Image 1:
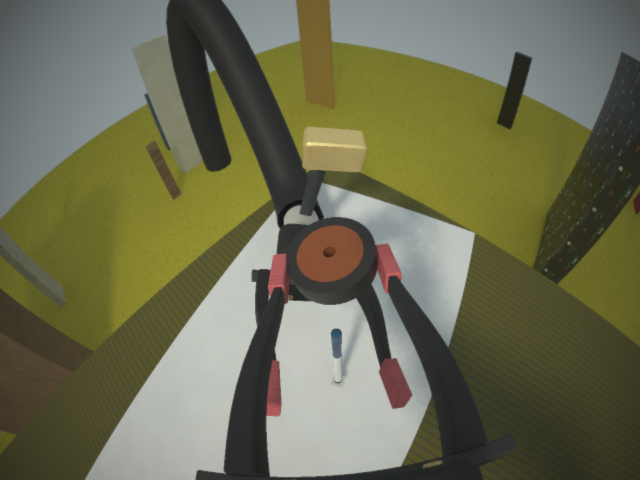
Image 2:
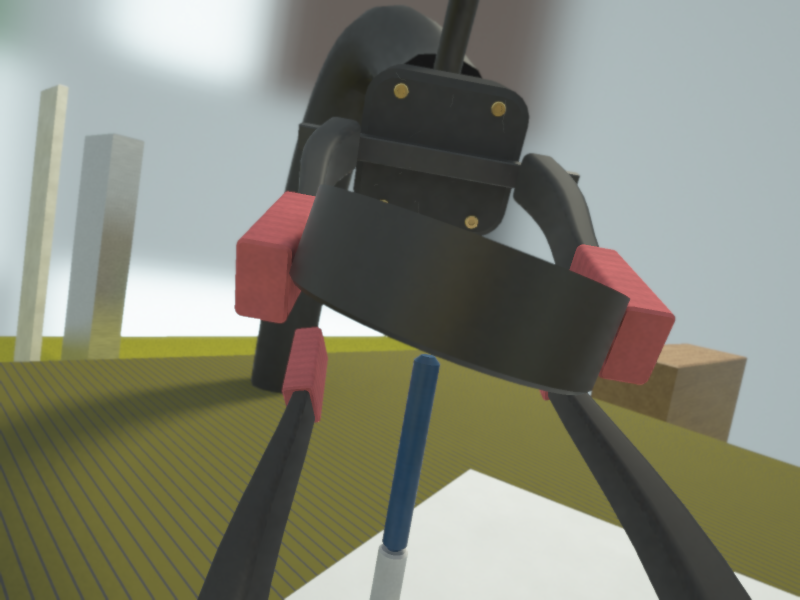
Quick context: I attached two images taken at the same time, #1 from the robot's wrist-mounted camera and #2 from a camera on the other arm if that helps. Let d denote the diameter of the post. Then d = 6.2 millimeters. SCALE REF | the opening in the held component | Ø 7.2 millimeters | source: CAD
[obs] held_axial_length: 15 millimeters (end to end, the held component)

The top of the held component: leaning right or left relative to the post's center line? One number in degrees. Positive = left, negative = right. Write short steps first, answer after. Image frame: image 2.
Bottom at (437, 328)
10 mm back along its center line: (459, 270)
If it were straight, that would be at (448, 267)
The difference has a component of 11.7 px right
At about 6.3 px/mm, that's 11.7 / 6.3 = 1.9 mm
Its top leans asin(1.9 / 10) = 11° that way, so its bottom points left
=> -11

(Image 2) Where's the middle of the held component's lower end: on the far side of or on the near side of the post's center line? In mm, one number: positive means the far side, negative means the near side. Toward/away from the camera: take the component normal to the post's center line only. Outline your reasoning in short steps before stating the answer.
Image 2: bottom at (437, 328), post at (428, 355)
Image 1: bottom at (334, 266), post at (336, 332)
Let g be the gap along the axis, d the offset away from image 2's camera, and s the offset to the right in image 2
s ≈ 0.8 mm
In image 2 it looks 4.6 mm out along the axis: 0.98 g + 0.19 d = 4.6
In image 1 it looks 38.0 mm out along the axis: 0.34 g - 0.94 d + 0.04 s = 38.0
Solving: g = 11.7 mm, d = -36.2 mm
=> -36.2
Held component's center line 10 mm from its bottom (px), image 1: (331, 256)
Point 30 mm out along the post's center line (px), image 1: (335, 310)
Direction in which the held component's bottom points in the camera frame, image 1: [0.25, 0.60, 0.76]
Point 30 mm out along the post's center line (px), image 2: (451, 226)
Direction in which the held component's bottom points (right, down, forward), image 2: [-0.35, 0.93, 0.10]
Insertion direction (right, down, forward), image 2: [-0.17, 0.98, 0.10]
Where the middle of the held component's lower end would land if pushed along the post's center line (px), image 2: (424, 398)
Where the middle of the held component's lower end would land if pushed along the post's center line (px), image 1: (335, 276)

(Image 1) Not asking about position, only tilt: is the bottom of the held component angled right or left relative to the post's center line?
Right

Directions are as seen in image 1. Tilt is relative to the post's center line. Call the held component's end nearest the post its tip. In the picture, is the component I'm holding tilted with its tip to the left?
No
